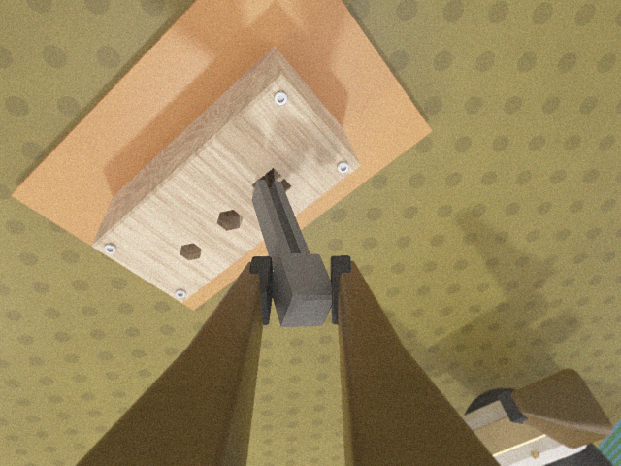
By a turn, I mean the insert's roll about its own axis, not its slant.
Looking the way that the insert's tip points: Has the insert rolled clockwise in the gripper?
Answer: yes
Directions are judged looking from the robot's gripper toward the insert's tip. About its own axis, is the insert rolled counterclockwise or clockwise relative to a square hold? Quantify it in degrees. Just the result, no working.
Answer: clockwise, 18.8 degrees
